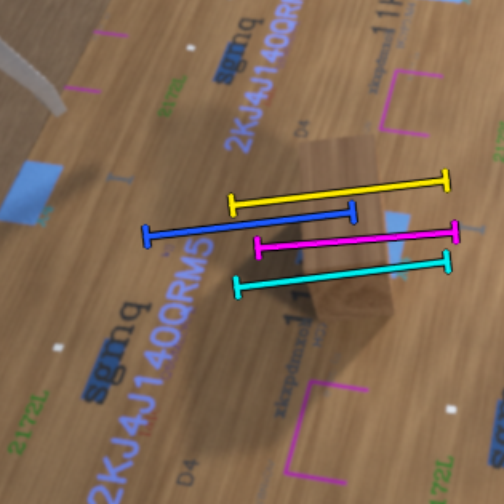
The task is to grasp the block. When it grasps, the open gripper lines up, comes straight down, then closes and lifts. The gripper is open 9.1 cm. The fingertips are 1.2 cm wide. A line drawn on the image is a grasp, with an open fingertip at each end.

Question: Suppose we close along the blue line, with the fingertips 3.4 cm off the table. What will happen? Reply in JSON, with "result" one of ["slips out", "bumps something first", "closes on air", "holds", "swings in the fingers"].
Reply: {"result": "bumps something first"}
